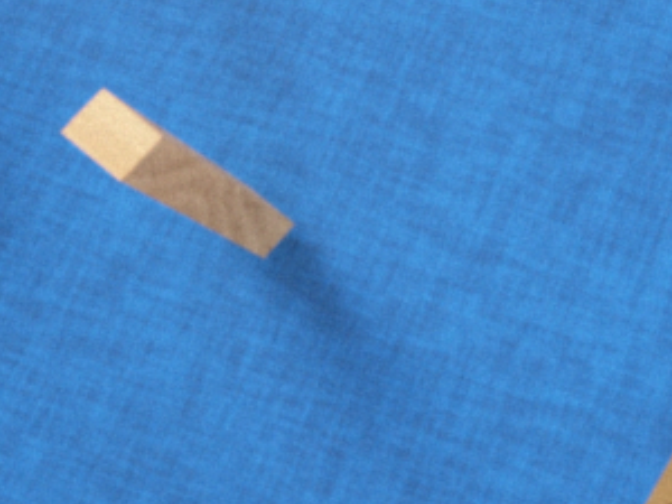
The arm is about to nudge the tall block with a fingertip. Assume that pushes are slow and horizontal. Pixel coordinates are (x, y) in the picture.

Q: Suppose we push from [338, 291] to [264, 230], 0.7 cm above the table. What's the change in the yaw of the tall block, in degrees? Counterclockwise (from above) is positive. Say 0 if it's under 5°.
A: 0
